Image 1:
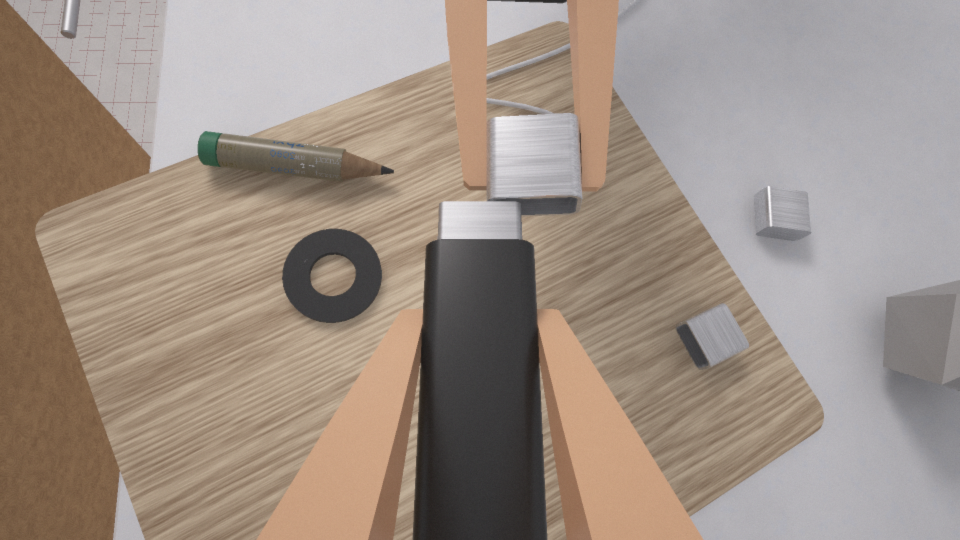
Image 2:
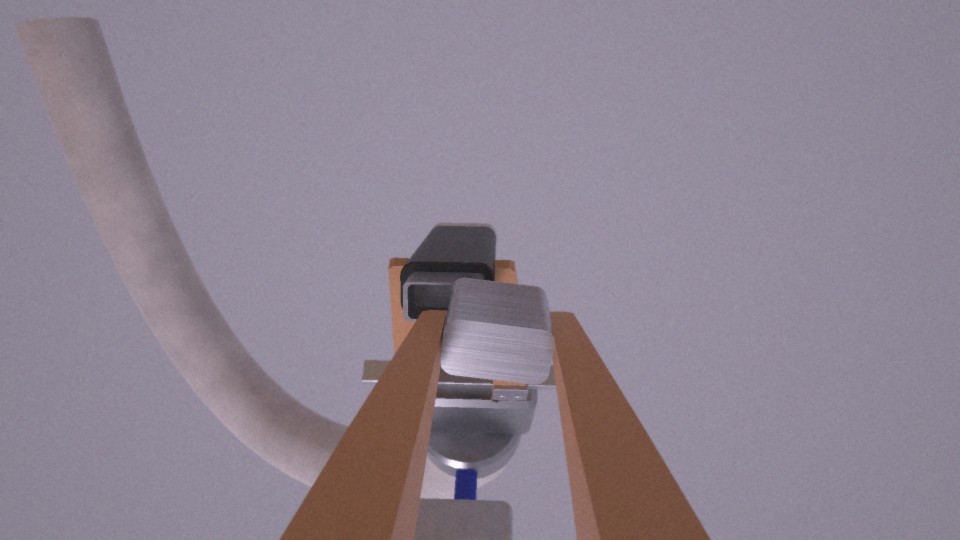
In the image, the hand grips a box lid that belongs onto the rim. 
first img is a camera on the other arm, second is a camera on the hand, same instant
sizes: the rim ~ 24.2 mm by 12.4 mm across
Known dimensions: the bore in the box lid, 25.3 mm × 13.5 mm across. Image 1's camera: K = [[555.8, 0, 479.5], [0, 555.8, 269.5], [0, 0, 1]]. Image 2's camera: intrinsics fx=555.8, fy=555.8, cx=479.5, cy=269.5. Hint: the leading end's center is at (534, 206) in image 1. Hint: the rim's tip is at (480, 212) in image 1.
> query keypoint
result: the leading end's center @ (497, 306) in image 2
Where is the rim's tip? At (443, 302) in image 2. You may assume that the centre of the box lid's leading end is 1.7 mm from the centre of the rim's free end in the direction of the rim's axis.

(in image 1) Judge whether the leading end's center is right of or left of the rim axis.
right
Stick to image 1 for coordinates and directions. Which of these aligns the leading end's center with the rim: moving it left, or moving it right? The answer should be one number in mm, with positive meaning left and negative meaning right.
16.3
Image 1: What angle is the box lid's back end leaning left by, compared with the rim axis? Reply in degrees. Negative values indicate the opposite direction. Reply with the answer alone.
-1
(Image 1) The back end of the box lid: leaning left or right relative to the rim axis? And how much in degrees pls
right, 1°
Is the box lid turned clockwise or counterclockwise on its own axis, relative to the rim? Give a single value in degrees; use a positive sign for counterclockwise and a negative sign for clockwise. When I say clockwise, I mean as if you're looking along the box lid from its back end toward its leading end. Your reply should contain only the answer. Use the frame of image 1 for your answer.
-6
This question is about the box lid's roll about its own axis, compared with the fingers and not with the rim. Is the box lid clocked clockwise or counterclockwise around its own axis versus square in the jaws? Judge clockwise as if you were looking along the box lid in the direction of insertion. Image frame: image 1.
clockwise
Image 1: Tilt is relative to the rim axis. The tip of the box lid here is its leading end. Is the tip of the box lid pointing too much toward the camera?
No
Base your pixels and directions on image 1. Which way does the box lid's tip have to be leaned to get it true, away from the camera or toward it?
Toward
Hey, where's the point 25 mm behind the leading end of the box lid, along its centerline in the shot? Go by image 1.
(532, 132)
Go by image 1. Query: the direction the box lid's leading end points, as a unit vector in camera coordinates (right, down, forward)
[0.00, 0.97, -0.25]
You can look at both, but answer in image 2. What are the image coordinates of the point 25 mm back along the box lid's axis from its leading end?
(497, 350)
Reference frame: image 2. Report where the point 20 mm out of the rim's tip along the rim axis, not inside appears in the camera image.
(435, 323)
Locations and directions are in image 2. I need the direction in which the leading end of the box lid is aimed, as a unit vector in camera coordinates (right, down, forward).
[0.03, -0.39, 0.92]
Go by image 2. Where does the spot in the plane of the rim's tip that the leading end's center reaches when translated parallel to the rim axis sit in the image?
(497, 304)
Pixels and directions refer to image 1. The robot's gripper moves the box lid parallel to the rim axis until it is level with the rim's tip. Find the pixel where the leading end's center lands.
(534, 211)
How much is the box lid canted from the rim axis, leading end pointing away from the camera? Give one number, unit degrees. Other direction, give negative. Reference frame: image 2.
-10
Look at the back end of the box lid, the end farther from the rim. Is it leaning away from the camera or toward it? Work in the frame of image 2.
Away
